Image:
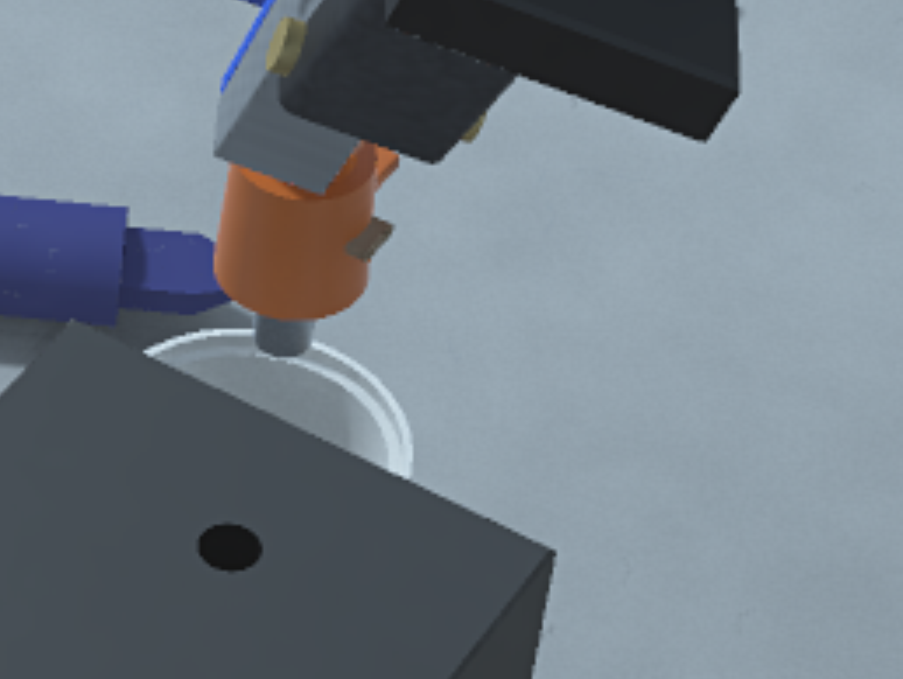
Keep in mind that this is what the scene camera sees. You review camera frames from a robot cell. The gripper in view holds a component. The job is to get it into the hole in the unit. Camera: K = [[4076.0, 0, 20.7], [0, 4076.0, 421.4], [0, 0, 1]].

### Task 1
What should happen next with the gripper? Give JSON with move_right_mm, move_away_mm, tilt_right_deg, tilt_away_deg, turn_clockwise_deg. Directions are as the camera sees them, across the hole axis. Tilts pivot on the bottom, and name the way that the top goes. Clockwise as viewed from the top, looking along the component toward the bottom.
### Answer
{"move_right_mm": -2.7, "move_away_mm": -0.7, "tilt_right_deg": 0, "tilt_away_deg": -1, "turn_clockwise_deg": 0}
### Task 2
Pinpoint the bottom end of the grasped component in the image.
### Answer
(282, 338)
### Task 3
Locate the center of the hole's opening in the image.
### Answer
(229, 547)
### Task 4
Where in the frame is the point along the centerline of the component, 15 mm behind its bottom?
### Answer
(297, 216)
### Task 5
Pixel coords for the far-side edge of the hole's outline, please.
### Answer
(232, 524)
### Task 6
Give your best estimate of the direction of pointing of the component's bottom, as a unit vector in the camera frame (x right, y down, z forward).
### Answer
[-0.04, 0.72, 0.70]
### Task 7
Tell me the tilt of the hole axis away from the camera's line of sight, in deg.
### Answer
43°
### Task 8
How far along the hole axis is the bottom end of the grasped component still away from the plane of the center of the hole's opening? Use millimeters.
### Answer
28.1 mm
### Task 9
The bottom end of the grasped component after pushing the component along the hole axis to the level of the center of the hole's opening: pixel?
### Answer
(258, 545)
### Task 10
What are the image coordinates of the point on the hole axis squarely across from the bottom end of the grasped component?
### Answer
(252, 340)
